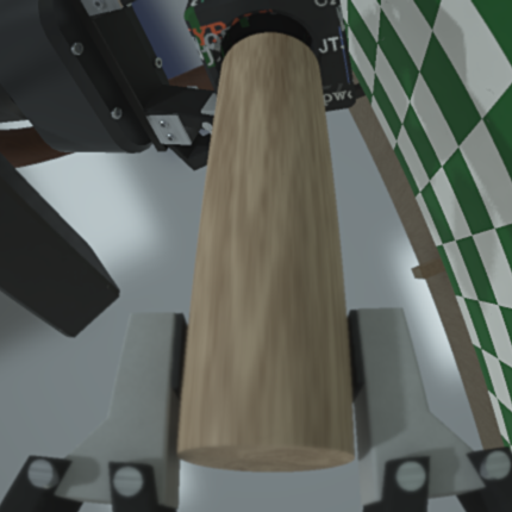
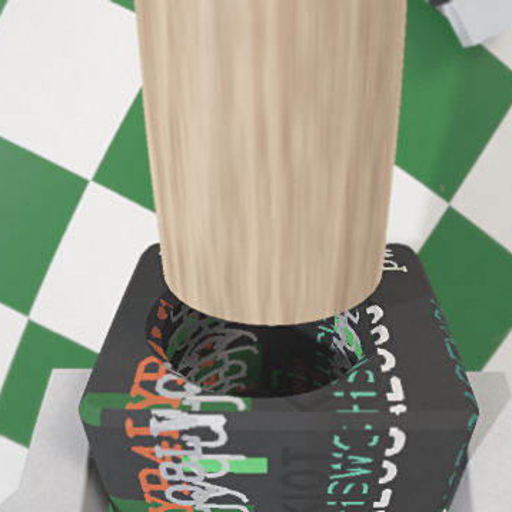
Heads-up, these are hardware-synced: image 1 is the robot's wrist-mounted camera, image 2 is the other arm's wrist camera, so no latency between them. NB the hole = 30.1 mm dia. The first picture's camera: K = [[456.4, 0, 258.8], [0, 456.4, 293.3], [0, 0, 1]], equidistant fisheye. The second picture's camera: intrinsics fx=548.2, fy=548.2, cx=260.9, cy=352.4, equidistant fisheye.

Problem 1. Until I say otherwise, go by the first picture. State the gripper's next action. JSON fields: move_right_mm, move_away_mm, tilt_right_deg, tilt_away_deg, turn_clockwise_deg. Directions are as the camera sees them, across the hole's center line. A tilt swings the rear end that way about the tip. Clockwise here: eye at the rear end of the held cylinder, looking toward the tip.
{"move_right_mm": -0.8, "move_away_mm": -1.2, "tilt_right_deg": 1, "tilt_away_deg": 0, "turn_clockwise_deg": 0}
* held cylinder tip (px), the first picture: (270, 74)
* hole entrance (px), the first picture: (267, 56)
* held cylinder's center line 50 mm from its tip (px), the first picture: (269, 195)
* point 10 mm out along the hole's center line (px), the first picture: (267, 73)
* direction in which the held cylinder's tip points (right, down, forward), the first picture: [0.02, -0.87, 0.50]
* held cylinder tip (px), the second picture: (272, 259)
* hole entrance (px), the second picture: (263, 316)
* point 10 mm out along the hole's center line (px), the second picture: (262, 255)
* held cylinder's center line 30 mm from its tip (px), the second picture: (270, 33)
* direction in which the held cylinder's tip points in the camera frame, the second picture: [0.02, 0.77, 0.64]
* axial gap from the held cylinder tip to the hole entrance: 9 mm
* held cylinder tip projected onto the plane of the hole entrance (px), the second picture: (273, 314)
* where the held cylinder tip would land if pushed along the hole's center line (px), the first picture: (270, 59)
